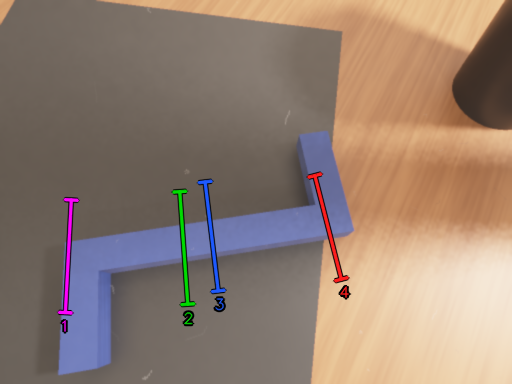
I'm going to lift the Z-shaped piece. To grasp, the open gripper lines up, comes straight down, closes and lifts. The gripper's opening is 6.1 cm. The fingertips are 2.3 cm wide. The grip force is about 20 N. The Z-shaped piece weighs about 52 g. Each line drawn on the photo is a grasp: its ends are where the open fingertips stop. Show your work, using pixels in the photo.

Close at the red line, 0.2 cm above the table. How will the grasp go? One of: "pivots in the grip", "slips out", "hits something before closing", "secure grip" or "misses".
Open fingertips: [314, 175] and [341, 279]
Way in: a finger hits the Z-shaped piece at [333, 156].
Answer: hits something before closing
